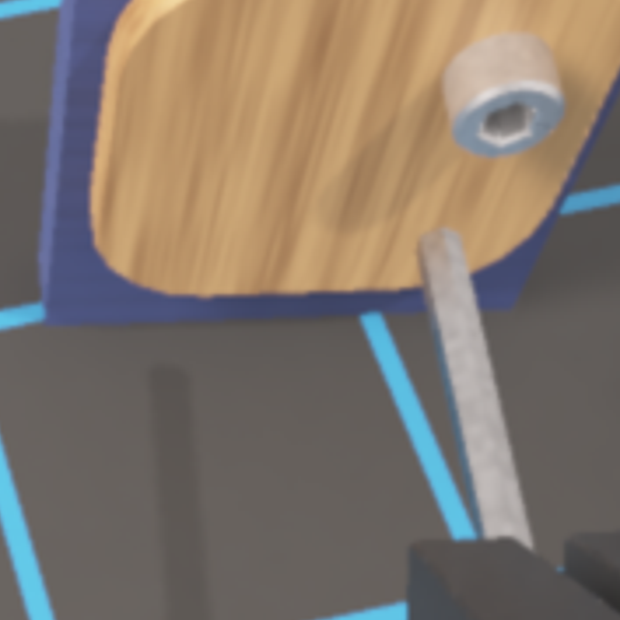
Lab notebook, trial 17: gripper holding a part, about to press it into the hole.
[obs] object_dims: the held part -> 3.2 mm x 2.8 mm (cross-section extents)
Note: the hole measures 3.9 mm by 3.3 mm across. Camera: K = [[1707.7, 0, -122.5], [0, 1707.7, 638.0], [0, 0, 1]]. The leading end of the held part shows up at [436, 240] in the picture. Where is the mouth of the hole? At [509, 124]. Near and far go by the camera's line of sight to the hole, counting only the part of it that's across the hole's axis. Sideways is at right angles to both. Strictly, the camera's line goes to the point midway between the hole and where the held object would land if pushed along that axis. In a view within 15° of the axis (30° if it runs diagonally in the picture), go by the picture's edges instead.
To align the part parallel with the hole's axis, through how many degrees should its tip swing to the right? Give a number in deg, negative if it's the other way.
1
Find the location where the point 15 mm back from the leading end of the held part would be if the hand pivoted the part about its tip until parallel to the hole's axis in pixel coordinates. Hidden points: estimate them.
[472, 419]
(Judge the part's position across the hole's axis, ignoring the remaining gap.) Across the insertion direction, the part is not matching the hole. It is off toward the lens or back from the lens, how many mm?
Back from the lens, 1.9 mm.
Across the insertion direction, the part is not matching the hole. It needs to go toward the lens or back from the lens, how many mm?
Toward the lens, 1.9 mm.
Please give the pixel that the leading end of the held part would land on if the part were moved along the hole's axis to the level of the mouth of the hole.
[421, 167]
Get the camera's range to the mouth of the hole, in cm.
13.3 cm
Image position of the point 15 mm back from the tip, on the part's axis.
[475, 413]
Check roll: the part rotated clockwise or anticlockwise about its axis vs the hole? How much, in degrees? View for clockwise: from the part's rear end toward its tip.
Can't tell exactly from this view: probably between 2 deg clockwise and 27 deg anticlockwise. A closer look or another angle would help.
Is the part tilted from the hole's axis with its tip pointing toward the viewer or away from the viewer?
Away
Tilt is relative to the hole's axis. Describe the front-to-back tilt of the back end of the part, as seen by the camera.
Leaning toward the camera
